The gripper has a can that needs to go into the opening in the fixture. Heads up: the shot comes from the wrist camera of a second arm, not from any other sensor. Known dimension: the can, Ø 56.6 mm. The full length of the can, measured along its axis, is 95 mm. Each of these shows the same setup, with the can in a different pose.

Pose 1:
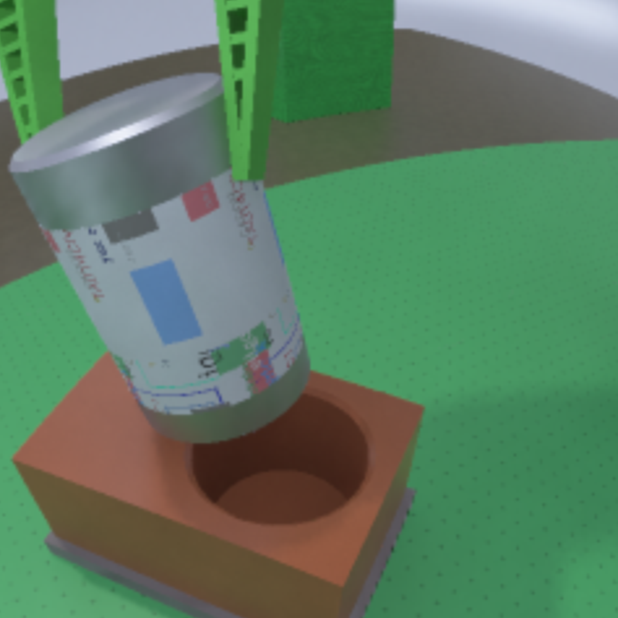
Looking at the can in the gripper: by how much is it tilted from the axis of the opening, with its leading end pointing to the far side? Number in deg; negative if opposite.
-1.9
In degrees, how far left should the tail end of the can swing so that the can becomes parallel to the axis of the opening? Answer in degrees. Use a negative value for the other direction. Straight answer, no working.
-11.1

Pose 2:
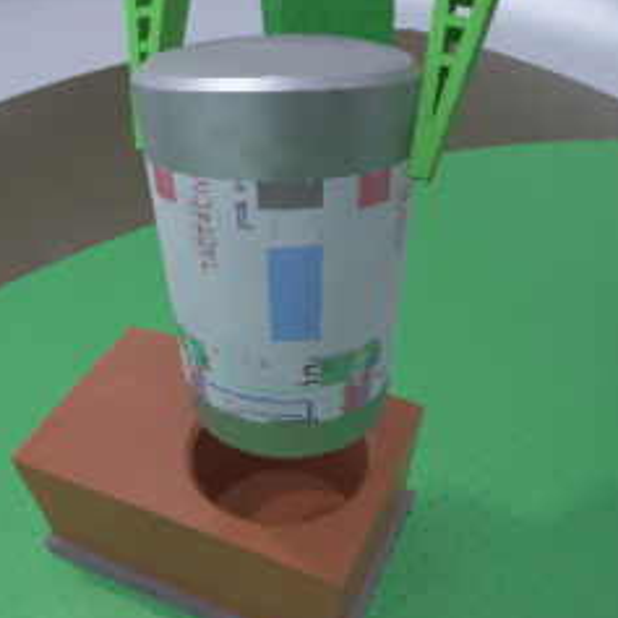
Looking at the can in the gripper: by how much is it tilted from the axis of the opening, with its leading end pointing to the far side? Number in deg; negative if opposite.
0.0
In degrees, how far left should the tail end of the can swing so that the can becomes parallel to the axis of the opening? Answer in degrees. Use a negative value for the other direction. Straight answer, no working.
0.0

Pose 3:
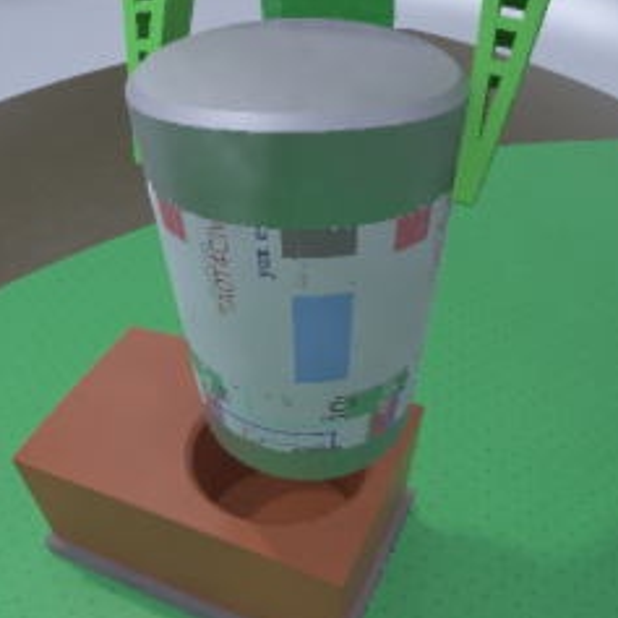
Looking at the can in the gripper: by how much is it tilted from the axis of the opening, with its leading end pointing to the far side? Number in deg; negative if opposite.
+8.2
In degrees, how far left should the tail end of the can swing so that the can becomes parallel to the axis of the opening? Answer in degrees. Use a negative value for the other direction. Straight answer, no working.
-1.1

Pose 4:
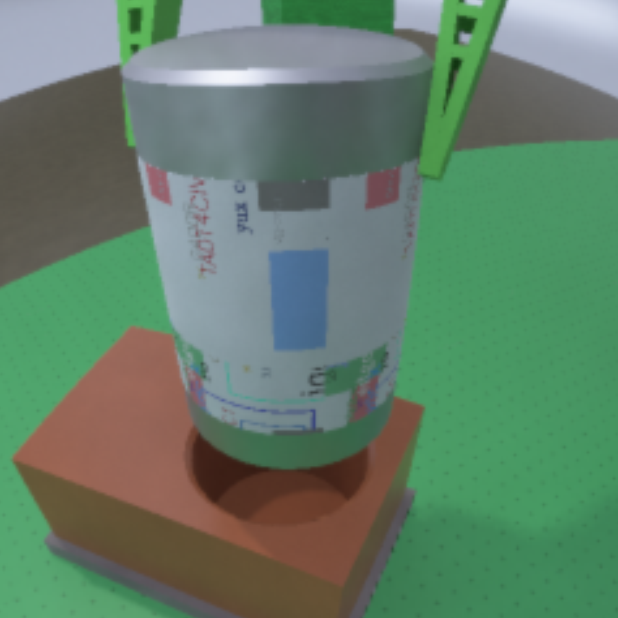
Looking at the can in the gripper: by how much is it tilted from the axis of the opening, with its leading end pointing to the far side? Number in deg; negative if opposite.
+0.6
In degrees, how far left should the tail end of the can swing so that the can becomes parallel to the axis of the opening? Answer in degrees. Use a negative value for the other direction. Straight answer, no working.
-0.2

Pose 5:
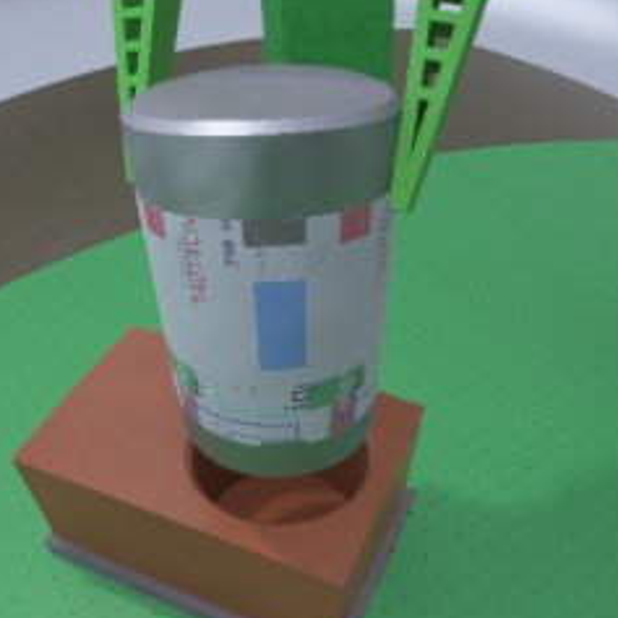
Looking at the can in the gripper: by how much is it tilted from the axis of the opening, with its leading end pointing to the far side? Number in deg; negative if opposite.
-0.1
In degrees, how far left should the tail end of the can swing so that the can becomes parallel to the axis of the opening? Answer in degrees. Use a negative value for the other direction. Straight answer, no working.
-0.3

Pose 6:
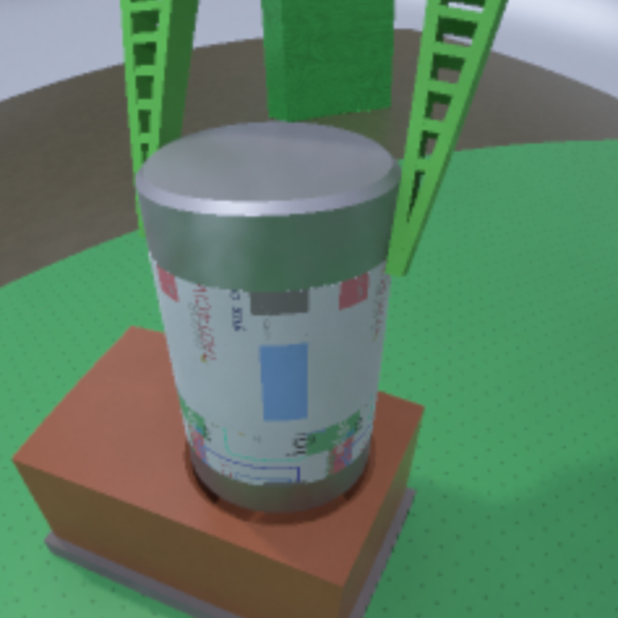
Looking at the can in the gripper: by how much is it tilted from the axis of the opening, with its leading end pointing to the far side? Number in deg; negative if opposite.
0.0
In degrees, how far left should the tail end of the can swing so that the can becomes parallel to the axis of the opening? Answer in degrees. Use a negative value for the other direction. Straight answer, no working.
0.0

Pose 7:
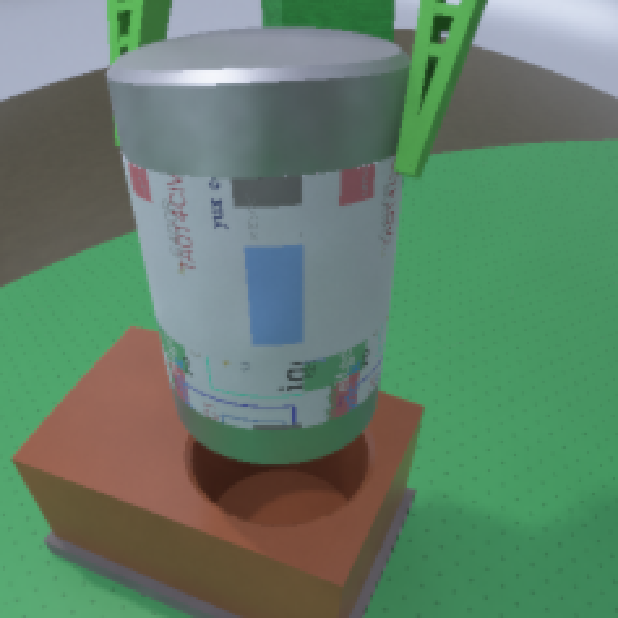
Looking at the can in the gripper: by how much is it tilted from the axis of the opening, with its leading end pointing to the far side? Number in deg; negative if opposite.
0.0
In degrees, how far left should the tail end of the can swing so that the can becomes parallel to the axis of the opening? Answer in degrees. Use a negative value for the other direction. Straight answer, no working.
0.0

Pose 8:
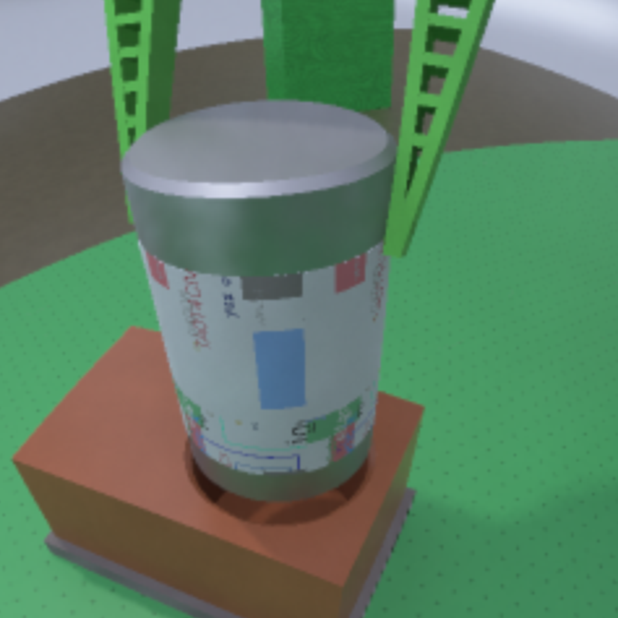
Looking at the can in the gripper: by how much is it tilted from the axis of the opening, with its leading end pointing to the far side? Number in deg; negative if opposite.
+1.7
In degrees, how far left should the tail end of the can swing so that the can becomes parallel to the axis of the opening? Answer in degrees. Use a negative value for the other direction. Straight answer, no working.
-1.3
